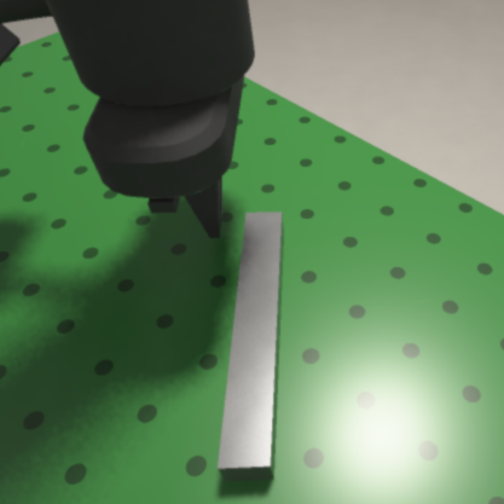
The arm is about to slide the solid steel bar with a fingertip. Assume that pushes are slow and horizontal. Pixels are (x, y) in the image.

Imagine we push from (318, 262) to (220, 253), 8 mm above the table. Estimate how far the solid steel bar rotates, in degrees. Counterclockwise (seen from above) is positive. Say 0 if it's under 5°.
26
